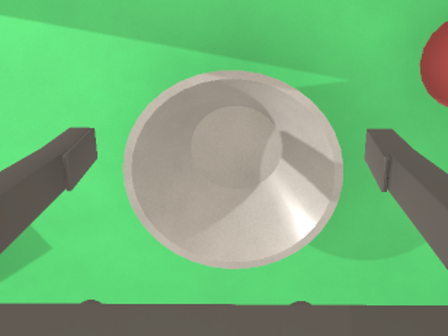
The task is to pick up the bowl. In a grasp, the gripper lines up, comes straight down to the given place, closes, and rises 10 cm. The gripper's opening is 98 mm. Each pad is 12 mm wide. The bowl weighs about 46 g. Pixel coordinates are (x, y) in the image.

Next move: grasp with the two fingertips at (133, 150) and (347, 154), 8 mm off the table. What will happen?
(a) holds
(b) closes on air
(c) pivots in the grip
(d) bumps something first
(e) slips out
a
